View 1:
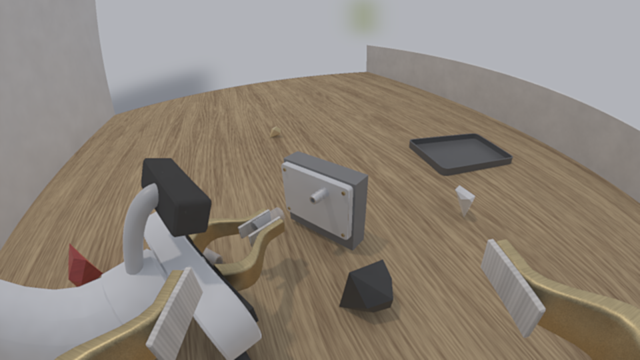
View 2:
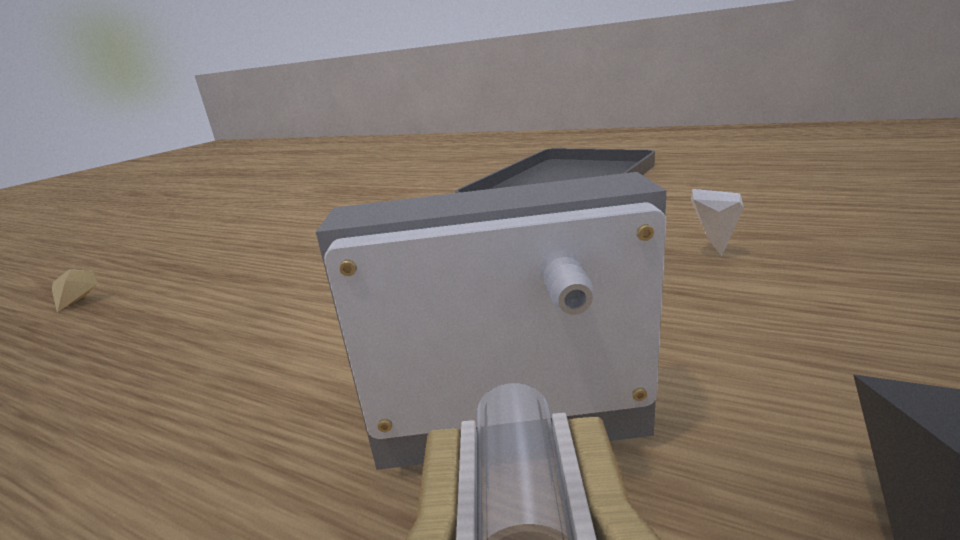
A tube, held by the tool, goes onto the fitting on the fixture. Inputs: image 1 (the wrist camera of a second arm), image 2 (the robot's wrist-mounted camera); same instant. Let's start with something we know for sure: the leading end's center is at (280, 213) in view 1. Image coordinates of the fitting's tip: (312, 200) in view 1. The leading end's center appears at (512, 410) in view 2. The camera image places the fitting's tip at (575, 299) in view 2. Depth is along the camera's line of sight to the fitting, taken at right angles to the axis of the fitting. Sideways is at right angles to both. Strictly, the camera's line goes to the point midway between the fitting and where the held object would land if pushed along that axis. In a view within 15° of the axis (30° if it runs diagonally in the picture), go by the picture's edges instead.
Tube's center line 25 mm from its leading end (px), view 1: (258, 227)
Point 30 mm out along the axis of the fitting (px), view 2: (618, 382)
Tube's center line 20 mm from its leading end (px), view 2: (521, 504)
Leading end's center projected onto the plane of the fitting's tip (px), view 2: (499, 338)
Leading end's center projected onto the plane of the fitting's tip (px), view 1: (299, 200)

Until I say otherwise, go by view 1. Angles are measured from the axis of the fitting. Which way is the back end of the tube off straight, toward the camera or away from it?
Away from the camera, by 2°.

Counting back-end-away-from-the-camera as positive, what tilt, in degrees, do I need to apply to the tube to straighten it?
-2 degrees

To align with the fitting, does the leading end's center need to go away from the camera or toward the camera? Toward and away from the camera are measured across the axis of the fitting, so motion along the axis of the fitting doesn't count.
Toward

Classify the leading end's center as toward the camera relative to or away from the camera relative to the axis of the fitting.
Away

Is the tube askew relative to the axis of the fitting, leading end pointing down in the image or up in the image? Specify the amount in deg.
Down, 2°

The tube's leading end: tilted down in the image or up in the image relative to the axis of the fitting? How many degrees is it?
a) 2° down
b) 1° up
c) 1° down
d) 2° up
a

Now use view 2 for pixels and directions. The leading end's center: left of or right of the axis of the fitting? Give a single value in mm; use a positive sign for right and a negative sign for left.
-18.8

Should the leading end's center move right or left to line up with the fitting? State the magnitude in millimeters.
Right, 18.8 mm

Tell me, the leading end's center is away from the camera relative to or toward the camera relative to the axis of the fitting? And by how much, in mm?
Away, 3.6 mm

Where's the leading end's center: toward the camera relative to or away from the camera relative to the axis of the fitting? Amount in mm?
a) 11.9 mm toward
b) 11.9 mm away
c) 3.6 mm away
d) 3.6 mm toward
c
